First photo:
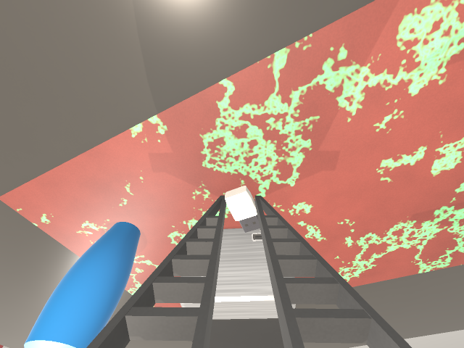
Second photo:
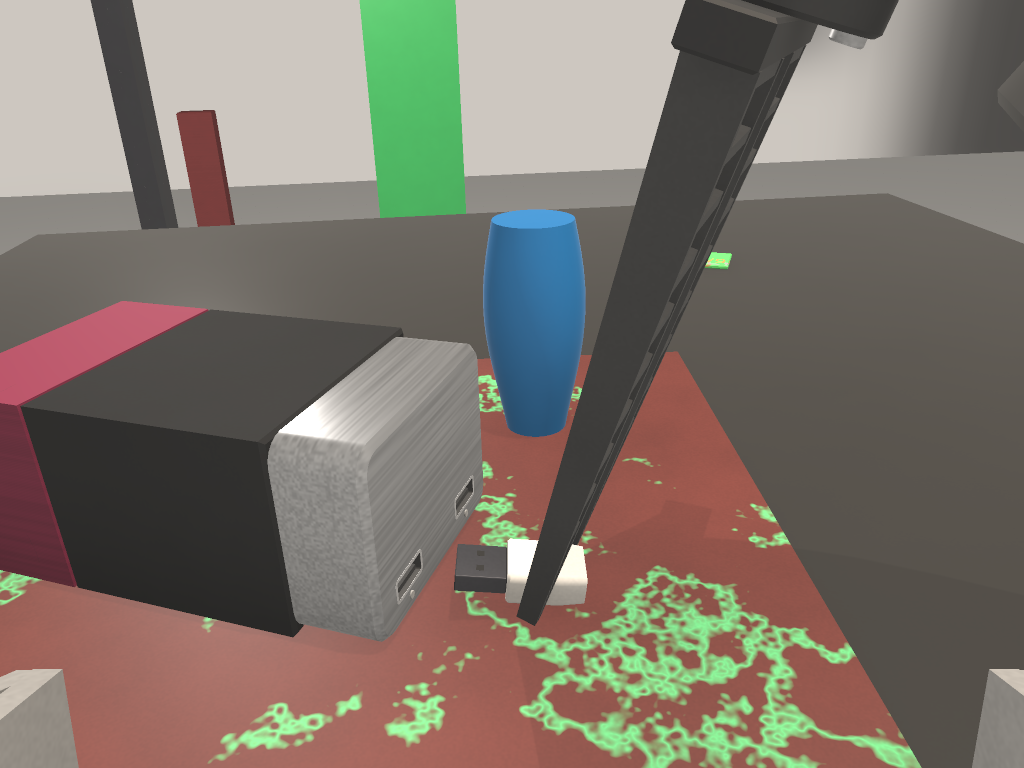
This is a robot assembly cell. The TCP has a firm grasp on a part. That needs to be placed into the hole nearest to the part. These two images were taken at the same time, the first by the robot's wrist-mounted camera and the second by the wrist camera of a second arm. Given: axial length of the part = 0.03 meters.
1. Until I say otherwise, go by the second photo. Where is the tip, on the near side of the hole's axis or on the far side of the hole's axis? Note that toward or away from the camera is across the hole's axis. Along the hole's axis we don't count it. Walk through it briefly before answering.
The second photo: tip at (455, 566), hole at (409, 576)
The first photo: tip at (253, 228), hole at (262, 236)
Let g be the gap along the axis, d the offset away from the second photo's camera, and s the offset downward in the second photo
s ≈ -4.1 mm
In the second photo it looks 10.1 mm out along the axis: 0.93 g + 0.38 d = 10.1
In the first photo it looks -5.6 mm across the axis (right is positive): -0.81 d + 0.58 s = -5.6
Solving: g = 9.2 mm, d = 4.0 mm
So: far side

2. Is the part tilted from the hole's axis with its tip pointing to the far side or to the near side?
near side

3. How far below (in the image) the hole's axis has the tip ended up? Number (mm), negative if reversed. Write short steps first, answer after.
Tip at (455, 566), hole at (409, 576)
Gap along the axis ≈ 9.3 mm
Pushed straight in, it lands at (419, 559)
Its miss has a component of 18.0 px toward the top of the picture
Scale that way ≈ 4.37 px/mm
Offset = 18.0 / 4.37 = 4.1 mm
So: -4.1
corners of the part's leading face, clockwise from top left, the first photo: (244, 228), (261, 223), (262, 227), (245, 233)
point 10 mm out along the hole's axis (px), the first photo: (261, 226)
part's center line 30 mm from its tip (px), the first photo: (235, 192)
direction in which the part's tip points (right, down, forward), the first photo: [0.40, 0.83, 0.39]
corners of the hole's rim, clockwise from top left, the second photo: (419, 552), (421, 568), (399, 601), (397, 584)
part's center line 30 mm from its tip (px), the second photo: (582, 574)
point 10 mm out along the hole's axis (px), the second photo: (449, 584)
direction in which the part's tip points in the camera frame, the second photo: [-1.00, -0.07, -0.04]
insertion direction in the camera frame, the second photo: [-0.95, -0.11, 0.29]
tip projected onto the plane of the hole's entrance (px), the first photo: (253, 237)

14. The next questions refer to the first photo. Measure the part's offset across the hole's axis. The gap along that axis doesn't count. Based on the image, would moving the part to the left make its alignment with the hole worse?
Yes

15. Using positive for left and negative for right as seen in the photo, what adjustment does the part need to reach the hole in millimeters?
-5.6 mm

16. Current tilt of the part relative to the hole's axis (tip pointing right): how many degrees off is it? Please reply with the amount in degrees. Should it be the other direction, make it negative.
19

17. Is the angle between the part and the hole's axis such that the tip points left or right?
right
